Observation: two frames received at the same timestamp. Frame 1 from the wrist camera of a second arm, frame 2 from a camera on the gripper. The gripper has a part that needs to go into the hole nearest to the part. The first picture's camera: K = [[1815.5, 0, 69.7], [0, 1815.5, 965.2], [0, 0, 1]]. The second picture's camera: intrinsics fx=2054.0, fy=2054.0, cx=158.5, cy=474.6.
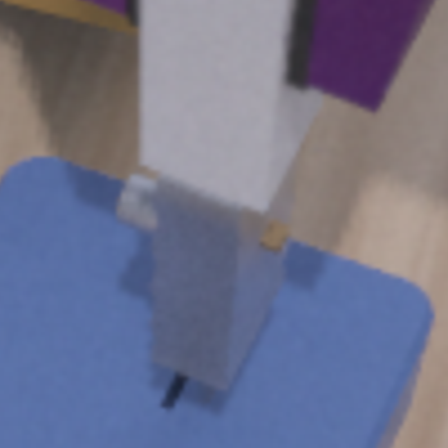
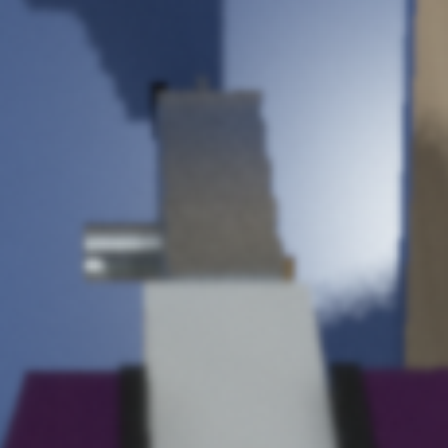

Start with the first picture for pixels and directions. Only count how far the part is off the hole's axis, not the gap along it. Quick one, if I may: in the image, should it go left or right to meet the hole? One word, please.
left
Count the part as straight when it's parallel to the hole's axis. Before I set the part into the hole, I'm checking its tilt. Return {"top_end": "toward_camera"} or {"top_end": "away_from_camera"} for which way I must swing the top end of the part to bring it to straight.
{"top_end": "away_from_camera"}
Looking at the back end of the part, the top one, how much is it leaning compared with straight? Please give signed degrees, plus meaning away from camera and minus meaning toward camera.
-6°
